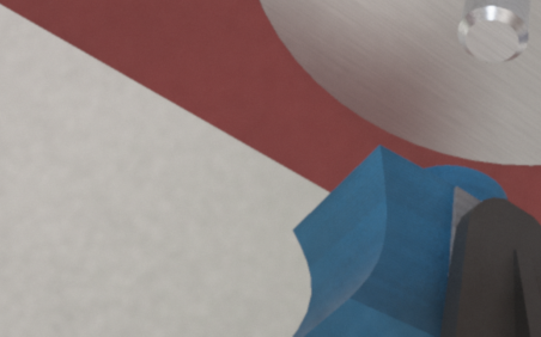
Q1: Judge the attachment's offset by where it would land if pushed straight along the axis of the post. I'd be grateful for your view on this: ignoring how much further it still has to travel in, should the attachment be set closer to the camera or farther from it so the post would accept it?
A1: closer
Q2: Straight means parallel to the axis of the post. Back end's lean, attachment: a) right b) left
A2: a
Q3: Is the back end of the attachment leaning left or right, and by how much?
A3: Right, 5°
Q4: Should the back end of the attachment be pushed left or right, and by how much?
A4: Left, 5°
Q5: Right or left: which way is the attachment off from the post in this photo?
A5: It's off to the left.
